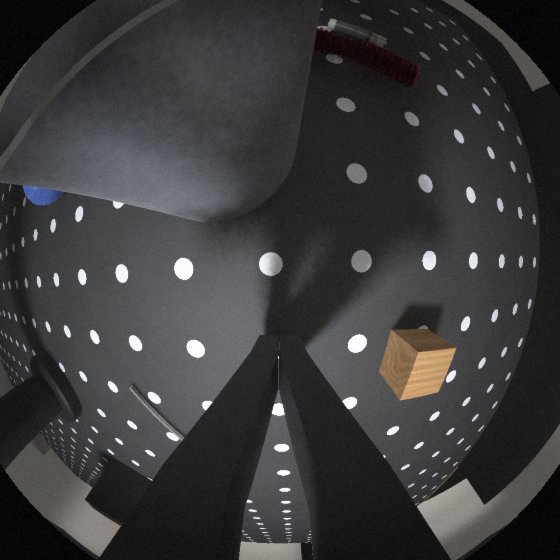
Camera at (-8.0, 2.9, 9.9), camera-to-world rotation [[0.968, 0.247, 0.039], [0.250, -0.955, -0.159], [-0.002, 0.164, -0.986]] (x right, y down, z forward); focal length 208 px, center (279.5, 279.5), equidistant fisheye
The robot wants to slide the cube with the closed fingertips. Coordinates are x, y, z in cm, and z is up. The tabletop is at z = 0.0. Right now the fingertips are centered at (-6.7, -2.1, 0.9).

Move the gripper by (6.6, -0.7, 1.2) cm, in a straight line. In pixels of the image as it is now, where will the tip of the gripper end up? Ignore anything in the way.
(393, 392)

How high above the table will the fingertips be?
2.0 cm

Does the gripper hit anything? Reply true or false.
true

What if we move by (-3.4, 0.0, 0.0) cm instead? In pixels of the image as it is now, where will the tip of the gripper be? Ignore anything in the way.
(211, 335)

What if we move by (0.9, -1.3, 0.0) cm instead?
(288, 377)
